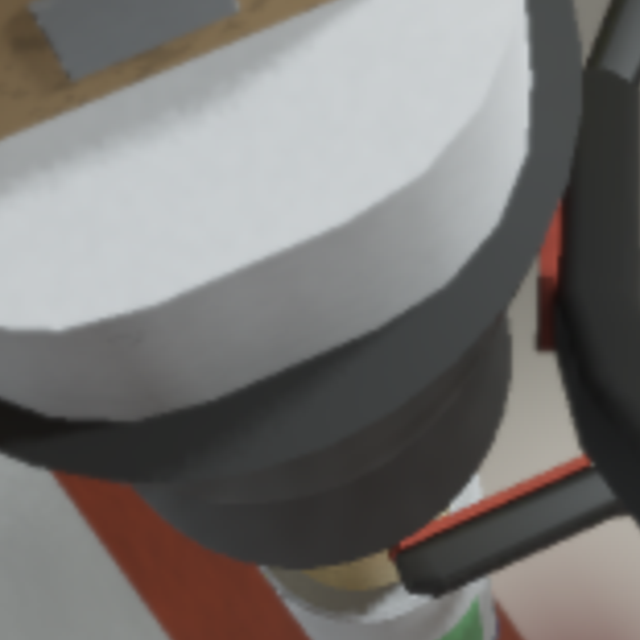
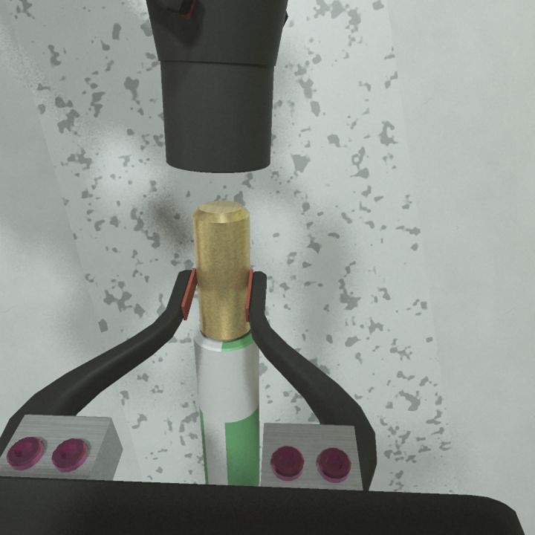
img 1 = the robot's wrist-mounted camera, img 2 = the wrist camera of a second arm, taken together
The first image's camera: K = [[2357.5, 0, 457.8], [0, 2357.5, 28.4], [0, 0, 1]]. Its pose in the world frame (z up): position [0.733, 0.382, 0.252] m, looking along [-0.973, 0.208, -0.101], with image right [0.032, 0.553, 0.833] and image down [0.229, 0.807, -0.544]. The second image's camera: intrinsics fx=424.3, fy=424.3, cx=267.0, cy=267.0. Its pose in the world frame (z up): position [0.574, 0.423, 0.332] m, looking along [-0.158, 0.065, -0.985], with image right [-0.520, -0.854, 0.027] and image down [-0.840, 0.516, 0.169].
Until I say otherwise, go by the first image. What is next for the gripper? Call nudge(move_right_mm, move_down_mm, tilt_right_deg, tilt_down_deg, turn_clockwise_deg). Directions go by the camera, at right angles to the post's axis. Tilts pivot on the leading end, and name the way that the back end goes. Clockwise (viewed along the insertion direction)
nudge(0.0, 0.0, 1, 1, 0)
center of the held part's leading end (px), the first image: (305, 360)
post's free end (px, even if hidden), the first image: (320, 399)
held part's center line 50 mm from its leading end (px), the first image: (181, 89)
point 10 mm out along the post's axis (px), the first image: (308, 367)
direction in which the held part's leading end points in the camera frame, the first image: [0.05, 0.38, 0.92]
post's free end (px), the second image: (220, 206)
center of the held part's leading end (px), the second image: (218, 162)
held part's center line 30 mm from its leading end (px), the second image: (217, 34)
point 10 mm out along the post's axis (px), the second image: (219, 170)
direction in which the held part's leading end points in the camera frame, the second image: [-0.04, 0.91, 0.41]
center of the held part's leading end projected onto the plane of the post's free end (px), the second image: (220, 206)
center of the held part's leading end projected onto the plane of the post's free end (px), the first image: (320, 399)

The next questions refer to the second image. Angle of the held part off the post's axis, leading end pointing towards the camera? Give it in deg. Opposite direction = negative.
0
